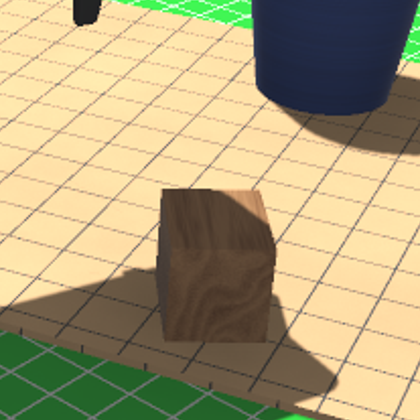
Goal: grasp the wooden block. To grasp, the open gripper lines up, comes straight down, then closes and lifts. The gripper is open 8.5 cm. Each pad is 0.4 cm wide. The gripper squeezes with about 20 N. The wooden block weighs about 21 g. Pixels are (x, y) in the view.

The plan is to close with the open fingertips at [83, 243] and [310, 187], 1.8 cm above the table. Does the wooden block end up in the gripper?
No
